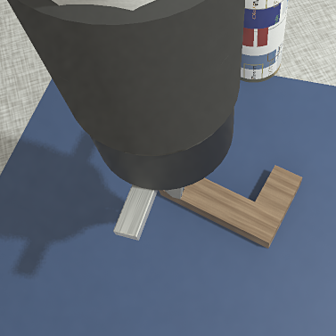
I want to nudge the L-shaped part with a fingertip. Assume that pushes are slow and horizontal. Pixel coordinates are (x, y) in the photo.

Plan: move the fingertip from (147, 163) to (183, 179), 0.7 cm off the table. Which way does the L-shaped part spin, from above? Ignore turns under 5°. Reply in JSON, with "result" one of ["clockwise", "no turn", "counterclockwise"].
{"result": "no turn"}
